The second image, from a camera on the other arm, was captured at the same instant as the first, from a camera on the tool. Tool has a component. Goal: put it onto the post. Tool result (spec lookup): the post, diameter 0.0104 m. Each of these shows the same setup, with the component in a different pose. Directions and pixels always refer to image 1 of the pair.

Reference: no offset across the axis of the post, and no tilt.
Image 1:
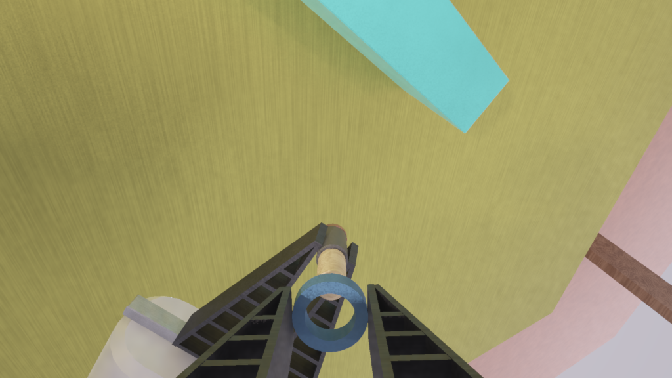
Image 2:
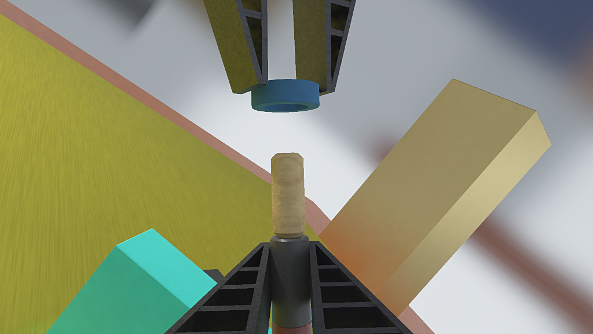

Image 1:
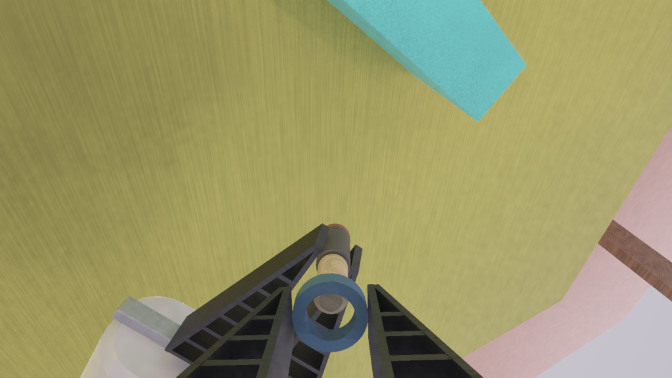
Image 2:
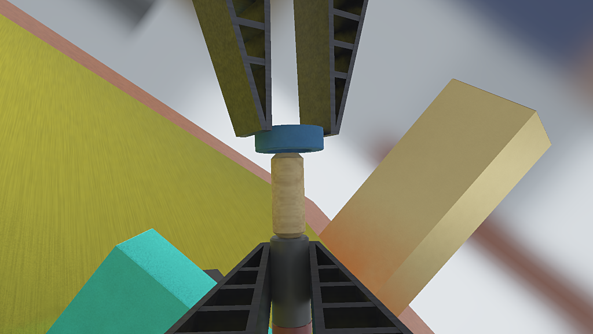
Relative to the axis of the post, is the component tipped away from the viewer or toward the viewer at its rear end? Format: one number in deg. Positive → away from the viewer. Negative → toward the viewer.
-2
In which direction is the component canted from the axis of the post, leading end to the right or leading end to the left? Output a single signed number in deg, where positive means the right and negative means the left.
-1
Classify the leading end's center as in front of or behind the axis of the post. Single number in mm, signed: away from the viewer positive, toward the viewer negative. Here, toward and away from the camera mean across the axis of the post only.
+1.7
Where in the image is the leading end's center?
(330, 307)

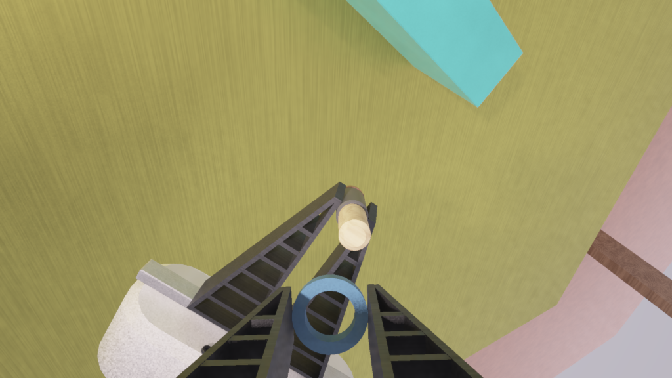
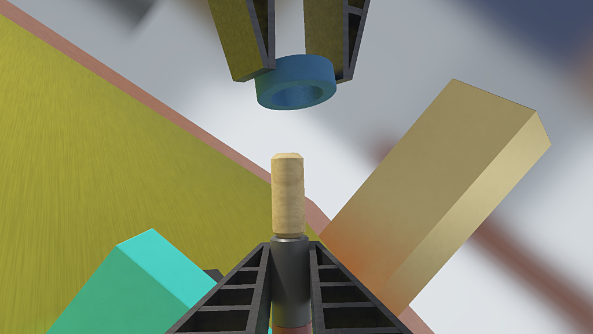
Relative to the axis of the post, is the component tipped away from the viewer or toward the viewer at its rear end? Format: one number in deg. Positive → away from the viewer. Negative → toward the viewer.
-13
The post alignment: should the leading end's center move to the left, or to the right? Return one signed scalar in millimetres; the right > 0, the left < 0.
+8.3
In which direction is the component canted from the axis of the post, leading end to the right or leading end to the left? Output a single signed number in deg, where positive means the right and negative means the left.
-1
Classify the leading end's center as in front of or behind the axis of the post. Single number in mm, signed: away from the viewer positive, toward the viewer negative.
+18.2
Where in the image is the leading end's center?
(330, 310)

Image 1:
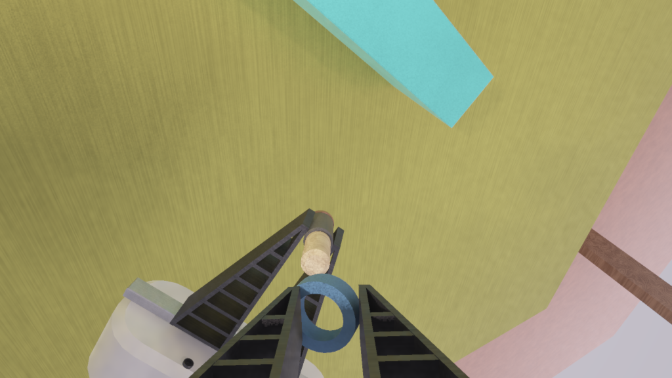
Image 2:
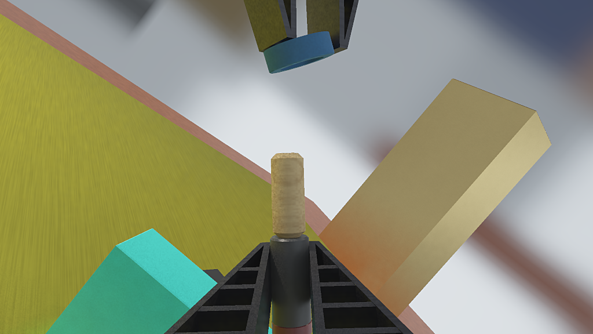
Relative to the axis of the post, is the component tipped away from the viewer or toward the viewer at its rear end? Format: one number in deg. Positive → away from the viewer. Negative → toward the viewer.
+2
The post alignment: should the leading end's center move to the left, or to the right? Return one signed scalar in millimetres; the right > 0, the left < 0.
-5.0
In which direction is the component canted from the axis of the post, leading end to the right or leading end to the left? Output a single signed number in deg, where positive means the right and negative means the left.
+18
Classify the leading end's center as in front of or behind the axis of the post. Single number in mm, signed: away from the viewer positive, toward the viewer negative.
+2.5
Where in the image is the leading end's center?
(326, 307)

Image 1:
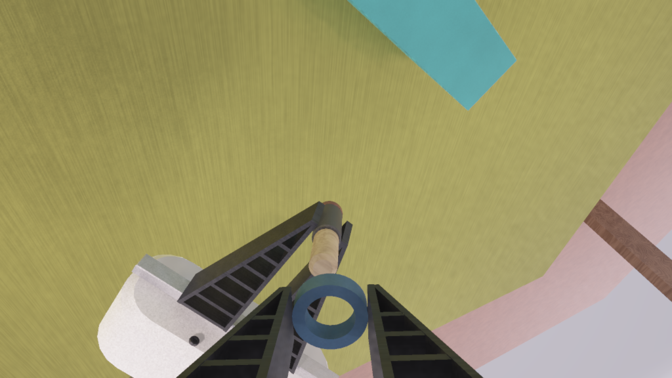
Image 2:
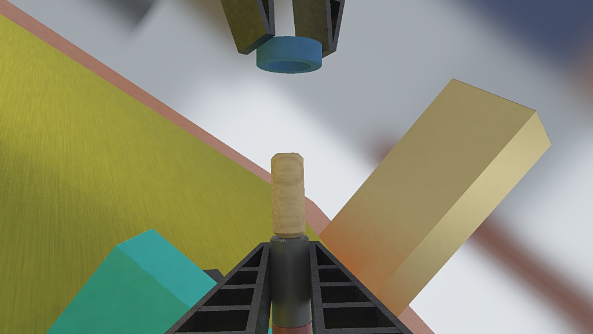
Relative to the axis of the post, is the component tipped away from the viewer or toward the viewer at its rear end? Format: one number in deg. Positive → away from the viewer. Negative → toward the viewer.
+2
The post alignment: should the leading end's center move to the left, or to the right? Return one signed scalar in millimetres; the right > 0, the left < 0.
-3.6
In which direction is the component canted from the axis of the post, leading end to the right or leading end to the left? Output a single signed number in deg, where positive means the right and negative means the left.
-1
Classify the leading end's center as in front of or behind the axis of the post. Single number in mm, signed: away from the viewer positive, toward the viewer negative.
-3.3
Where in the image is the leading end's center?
(330, 304)

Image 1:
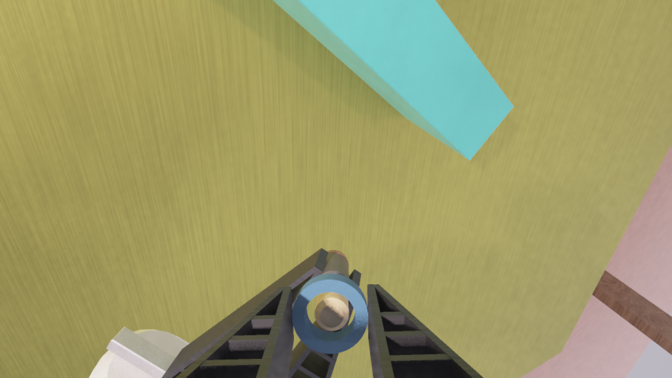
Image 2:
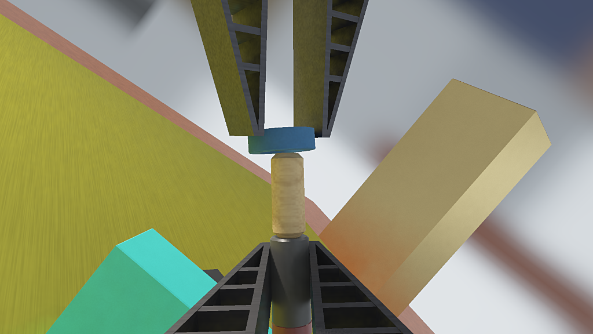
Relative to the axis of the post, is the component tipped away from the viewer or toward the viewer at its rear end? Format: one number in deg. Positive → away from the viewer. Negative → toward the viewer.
-2
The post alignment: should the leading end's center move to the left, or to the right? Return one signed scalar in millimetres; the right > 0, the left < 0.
+0.3
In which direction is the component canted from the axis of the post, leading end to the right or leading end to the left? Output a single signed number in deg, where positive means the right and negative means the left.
+2
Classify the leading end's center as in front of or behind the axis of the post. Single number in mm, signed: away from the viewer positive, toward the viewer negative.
-2.6
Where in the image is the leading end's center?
(331, 308)
